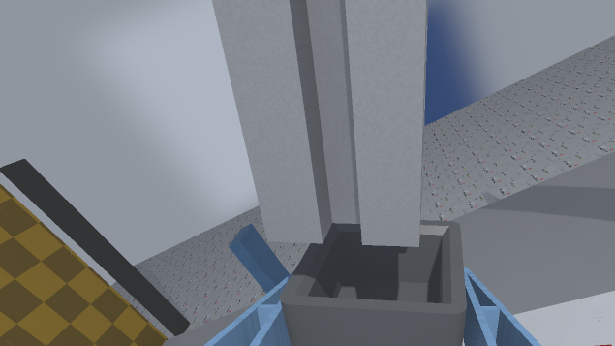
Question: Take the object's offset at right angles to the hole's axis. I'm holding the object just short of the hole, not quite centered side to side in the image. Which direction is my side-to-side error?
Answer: Leftward.
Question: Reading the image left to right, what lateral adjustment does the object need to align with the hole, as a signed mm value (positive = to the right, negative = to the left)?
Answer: +5.8 mm
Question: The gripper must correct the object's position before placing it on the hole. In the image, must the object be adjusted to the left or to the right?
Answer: To the right
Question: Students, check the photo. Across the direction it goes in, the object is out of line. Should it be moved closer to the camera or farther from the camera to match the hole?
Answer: Farther
